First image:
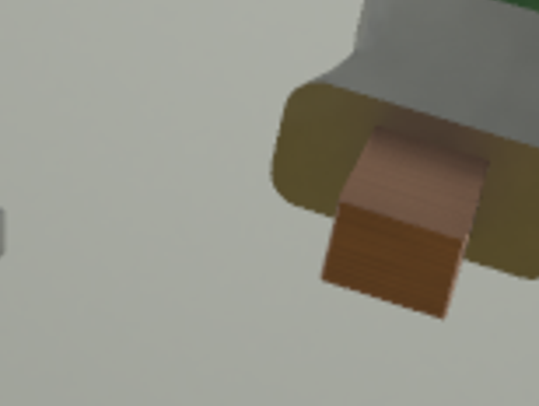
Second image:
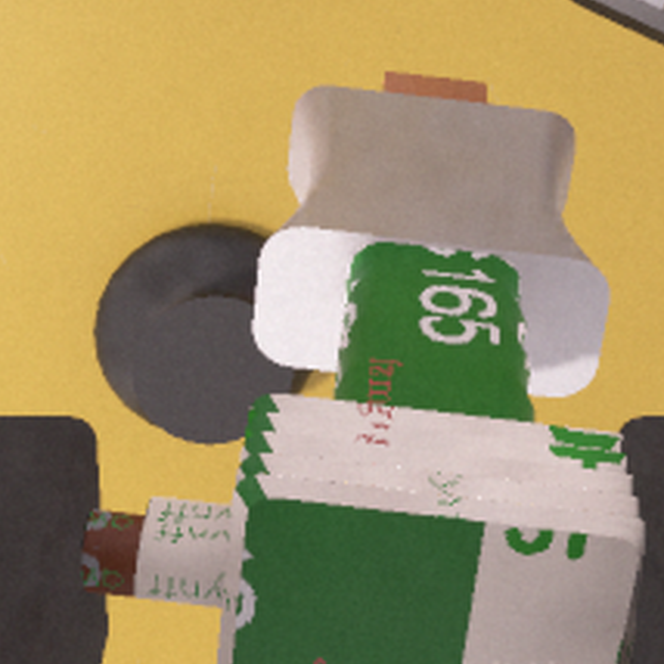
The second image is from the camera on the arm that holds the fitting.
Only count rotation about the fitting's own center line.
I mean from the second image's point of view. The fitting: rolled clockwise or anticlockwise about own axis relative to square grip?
Clockwise

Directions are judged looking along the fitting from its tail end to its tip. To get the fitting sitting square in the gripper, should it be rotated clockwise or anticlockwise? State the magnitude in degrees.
6 deg anticlockwise

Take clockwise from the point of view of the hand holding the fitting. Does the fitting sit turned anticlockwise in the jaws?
No

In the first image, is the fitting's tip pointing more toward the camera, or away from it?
Toward

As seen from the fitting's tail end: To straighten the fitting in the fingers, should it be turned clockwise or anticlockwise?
Anticlockwise
